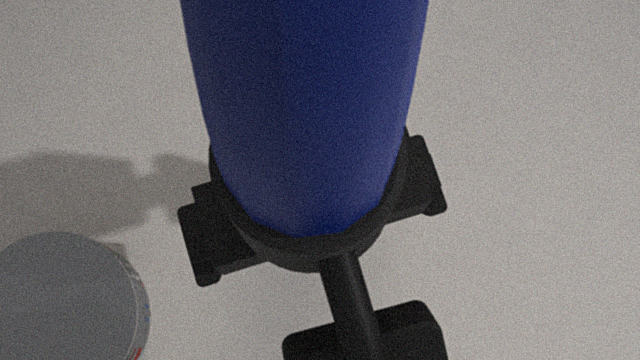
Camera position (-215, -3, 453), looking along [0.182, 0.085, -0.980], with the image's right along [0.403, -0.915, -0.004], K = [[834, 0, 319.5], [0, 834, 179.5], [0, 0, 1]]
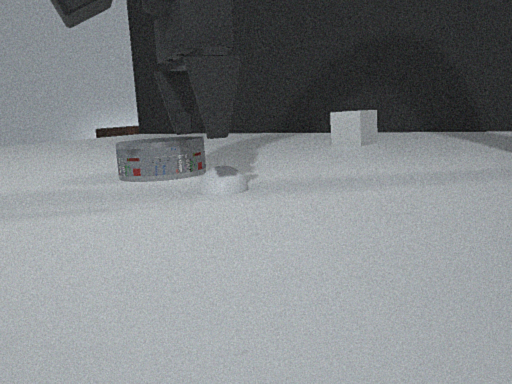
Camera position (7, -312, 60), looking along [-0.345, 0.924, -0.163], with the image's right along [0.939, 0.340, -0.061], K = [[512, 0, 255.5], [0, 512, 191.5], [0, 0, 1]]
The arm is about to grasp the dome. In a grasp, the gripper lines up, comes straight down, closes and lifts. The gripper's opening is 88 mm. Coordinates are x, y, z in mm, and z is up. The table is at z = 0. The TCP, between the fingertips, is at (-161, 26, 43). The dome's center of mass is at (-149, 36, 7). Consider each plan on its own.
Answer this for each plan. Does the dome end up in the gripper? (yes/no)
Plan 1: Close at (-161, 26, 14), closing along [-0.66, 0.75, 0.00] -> no
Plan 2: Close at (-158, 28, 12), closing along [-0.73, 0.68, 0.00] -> no
